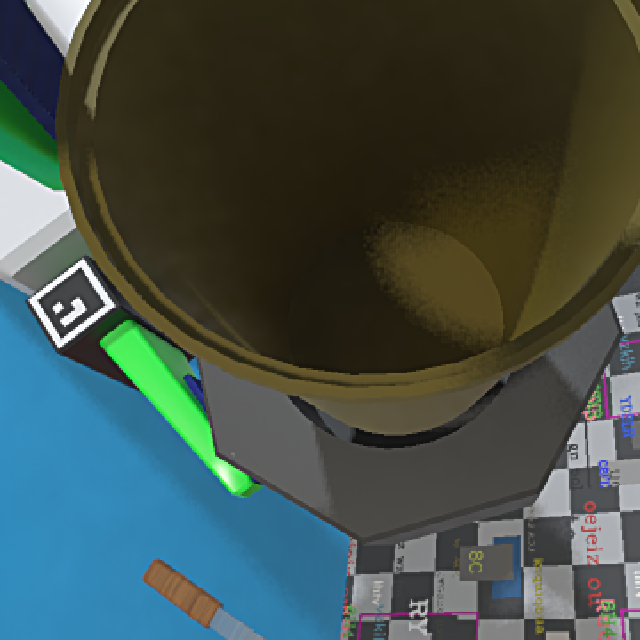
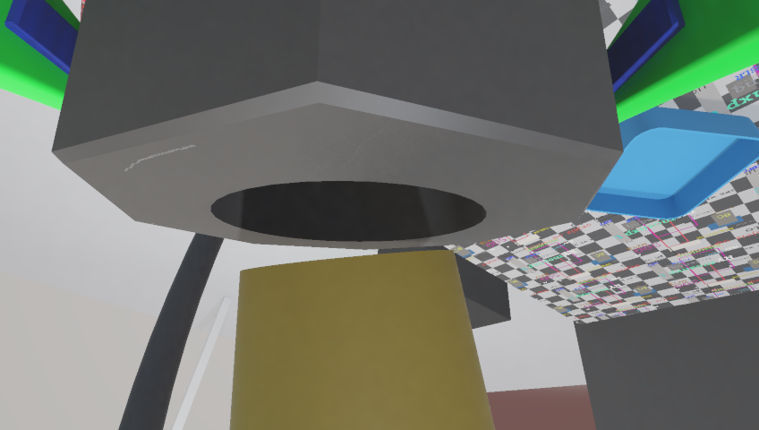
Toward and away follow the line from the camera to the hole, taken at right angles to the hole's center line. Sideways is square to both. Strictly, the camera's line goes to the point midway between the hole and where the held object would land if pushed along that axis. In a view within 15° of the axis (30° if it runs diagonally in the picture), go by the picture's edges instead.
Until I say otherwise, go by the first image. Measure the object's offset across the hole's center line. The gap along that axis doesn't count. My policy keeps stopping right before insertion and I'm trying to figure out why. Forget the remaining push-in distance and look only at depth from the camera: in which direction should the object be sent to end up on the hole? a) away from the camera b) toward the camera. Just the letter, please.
a

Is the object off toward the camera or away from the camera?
toward the camera

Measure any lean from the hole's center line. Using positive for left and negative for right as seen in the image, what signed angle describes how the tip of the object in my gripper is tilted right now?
6°
